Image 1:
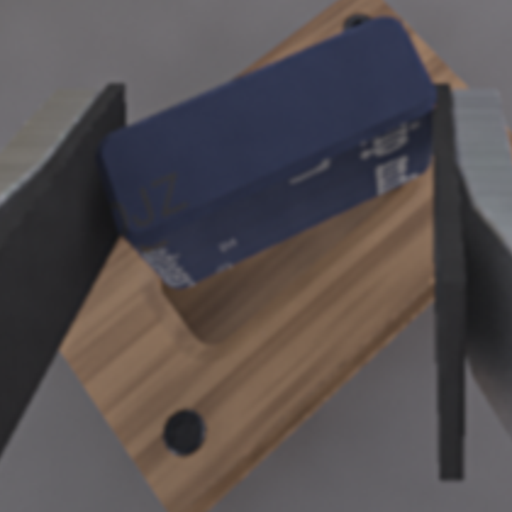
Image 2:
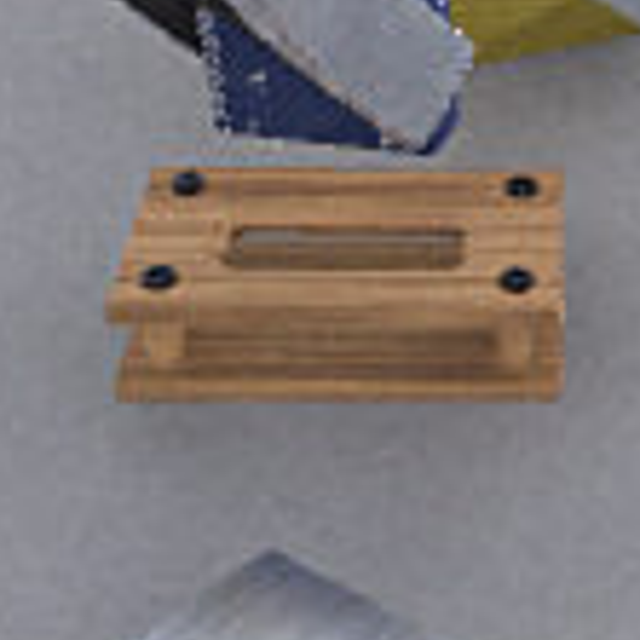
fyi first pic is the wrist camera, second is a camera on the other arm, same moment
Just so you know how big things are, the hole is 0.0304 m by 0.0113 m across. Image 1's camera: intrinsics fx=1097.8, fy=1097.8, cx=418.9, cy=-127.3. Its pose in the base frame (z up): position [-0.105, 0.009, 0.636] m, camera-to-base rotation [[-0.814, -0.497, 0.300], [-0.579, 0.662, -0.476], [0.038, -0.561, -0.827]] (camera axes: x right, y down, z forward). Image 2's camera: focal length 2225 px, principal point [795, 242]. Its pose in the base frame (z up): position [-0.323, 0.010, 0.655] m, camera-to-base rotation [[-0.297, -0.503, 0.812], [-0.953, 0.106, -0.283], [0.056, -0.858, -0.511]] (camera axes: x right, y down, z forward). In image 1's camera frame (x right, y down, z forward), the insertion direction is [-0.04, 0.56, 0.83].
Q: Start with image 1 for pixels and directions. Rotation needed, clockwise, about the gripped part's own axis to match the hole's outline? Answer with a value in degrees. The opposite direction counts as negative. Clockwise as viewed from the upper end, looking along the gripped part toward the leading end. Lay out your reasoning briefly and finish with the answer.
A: Across its leading end, its midline runs from [160, 245] to [410, 128]
Matched to the hole, that would run from [178, 278] to [390, 99]
So it's rolled about 16° clockwise
Answer: -16
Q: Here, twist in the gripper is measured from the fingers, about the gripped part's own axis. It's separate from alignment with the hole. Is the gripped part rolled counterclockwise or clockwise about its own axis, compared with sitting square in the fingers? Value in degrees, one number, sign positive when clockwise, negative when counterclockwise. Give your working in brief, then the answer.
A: Across its leading end, its midline runs from [160, 245] to [410, 128]
Square in the fingers, that would run from [154, 185] to [423, 186]
So it's rolled about 26° counterclockwise
Answer: -26
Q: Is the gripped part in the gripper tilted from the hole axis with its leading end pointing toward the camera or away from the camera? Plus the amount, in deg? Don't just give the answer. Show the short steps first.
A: If it were straight, the gripped part would be seen about 19° from end-on
It's seen about 16° from end-on
Its upper end leans 19 - 16 = 3° toward the camera, so its leading end points away from the camera
Answer: away, 3 degrees
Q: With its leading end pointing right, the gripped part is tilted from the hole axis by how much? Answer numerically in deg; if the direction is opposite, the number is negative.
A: 2
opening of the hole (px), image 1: [284, 222]
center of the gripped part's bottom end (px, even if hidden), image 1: [289, 185]
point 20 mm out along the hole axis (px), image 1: [272, 163]
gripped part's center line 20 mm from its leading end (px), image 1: [269, 123]
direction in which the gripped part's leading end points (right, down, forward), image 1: [-0.01, 0.51, 0.86]
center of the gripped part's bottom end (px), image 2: [338, 127]
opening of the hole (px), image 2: [344, 238]
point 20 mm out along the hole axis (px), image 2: [336, 100]
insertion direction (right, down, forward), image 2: [-0.06, 0.86, 0.51]
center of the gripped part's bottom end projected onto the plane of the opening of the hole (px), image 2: [345, 247]
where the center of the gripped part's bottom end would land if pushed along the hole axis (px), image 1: [298, 234]
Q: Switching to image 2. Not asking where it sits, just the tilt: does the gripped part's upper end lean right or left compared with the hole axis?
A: left
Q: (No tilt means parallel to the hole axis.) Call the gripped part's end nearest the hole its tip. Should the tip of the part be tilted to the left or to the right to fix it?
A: The tip should be tilted to the left.
